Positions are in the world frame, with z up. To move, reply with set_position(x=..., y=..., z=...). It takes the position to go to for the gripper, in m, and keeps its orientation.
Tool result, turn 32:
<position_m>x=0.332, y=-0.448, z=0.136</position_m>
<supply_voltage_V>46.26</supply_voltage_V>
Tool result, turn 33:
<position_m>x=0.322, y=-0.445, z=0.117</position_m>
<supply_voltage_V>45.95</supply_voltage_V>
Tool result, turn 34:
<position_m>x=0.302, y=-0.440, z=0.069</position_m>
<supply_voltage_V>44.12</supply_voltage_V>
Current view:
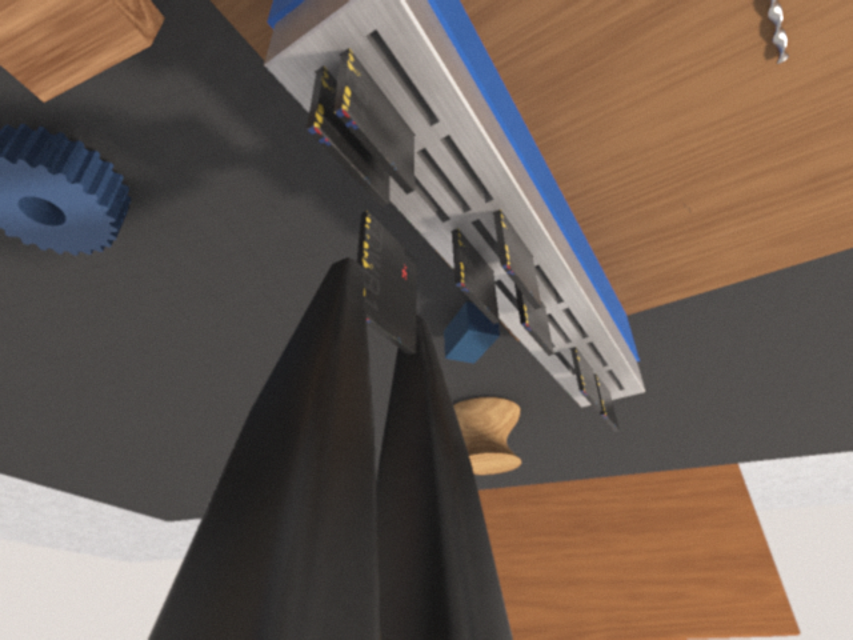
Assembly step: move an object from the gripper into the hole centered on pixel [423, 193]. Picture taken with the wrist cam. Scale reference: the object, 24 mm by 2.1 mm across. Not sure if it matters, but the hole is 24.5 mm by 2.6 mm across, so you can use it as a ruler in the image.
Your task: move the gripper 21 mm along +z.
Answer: set_position(x=0.302, y=-0.440, z=0.090)

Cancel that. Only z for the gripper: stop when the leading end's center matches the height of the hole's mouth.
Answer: set_position(x=0.302, y=-0.440, z=0.064)
